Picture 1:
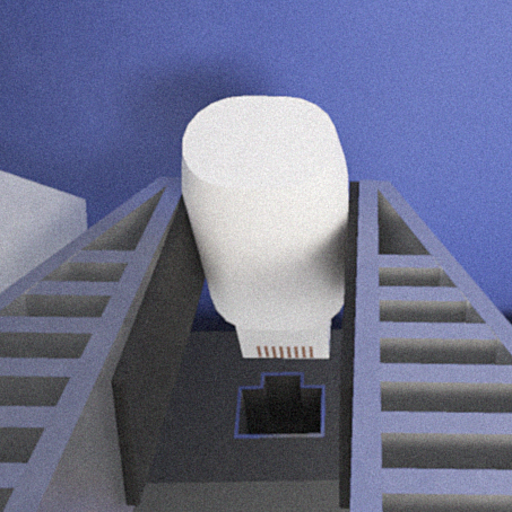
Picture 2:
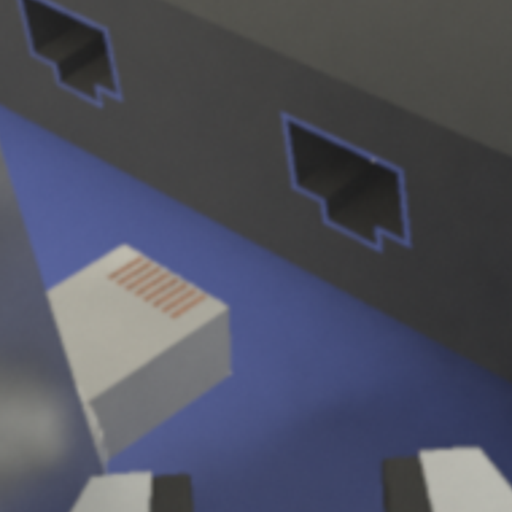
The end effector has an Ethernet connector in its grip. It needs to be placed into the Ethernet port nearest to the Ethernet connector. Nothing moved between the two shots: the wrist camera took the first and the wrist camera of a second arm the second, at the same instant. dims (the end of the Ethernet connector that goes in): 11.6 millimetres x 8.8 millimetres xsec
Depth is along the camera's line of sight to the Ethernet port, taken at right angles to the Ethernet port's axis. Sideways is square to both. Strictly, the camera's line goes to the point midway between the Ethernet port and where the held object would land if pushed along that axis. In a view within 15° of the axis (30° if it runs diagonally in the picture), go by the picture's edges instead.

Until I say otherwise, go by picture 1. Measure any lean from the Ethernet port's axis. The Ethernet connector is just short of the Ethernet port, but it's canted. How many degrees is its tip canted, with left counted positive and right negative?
-2°
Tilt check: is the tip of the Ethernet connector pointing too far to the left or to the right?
right
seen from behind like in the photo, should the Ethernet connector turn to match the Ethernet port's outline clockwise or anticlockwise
anticlockwise
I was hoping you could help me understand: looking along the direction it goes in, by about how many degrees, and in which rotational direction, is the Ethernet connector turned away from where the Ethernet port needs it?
2° clockwise
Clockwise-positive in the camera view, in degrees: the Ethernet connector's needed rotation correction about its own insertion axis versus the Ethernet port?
-2°
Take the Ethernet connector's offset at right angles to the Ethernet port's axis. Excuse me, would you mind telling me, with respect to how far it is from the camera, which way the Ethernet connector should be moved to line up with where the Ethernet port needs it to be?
Nearer the camera
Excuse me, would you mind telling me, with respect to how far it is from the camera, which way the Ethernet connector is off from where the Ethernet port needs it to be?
Too far from the camera
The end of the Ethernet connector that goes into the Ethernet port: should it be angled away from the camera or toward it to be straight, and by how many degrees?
Toward the camera, 7°
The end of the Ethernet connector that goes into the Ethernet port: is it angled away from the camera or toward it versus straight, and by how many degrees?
Away from the camera, 7°
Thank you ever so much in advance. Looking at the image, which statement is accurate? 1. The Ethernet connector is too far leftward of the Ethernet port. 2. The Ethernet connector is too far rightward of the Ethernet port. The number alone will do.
2
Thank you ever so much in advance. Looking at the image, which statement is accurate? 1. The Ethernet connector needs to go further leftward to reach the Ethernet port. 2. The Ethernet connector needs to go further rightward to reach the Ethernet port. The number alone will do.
1
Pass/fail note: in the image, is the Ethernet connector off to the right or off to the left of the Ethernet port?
Off to the right
